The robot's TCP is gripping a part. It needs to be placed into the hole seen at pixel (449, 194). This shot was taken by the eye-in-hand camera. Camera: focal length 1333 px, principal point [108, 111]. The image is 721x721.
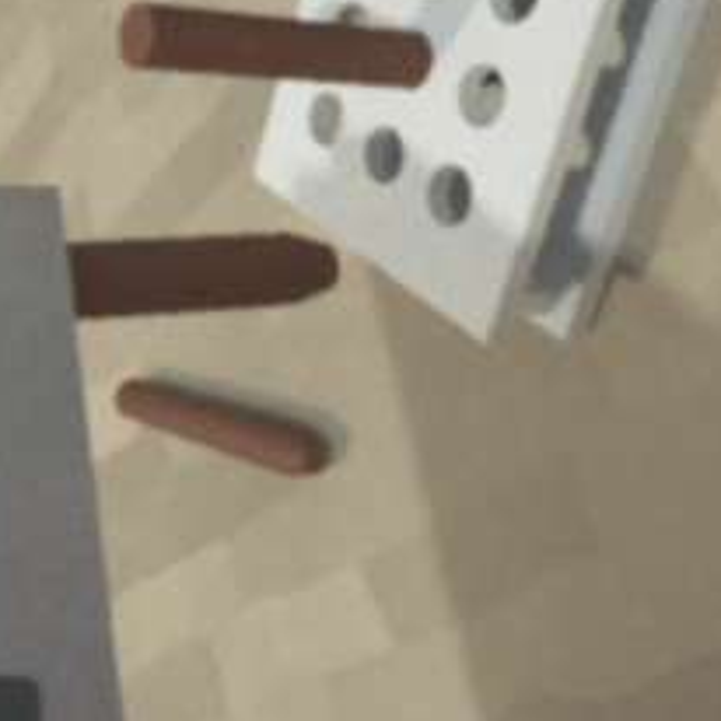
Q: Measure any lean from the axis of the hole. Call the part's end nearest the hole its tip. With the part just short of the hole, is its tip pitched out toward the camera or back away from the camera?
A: Out toward the camera
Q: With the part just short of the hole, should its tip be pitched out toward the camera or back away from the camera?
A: Back away from the camera
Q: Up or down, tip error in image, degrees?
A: Up 3°
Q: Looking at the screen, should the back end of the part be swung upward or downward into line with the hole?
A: upward
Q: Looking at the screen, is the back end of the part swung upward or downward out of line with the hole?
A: downward
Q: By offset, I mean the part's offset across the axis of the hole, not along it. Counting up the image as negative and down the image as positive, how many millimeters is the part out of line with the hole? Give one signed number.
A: +9 mm
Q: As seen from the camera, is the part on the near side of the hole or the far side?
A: near
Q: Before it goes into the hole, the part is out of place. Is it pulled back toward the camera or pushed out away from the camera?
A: Pulled back
